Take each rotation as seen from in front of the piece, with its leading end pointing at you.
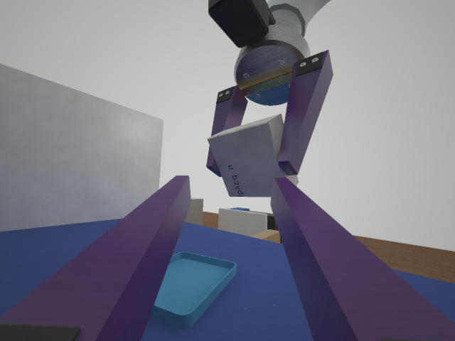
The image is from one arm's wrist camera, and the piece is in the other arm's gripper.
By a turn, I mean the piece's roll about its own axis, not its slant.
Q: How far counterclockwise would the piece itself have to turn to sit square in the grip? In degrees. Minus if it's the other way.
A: -4
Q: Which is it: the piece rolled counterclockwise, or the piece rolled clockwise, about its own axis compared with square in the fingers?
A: Counterclockwise
